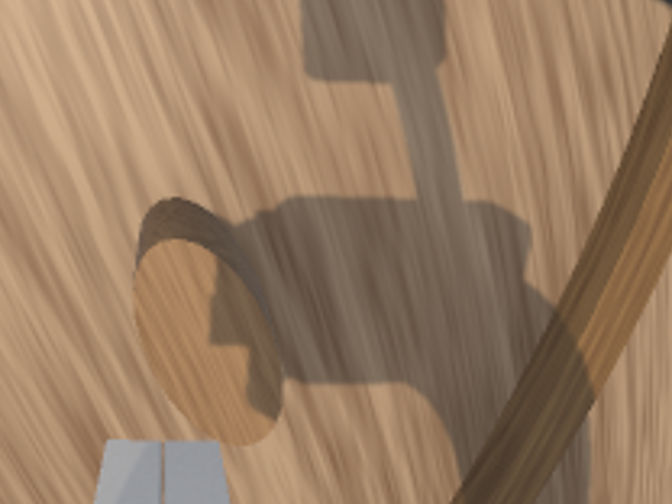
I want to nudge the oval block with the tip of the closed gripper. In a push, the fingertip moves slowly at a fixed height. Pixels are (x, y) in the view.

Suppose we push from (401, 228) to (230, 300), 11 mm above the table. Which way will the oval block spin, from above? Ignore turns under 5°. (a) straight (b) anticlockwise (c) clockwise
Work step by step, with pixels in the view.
In the view, it goes mostly left.
The center of mass is at (208, 322). Projected to the push's height, it's at (207, 312).
The push's line passes through the center of mass.
Pushing left, through the center of mass, slides it with almost no turn.
Answer: a
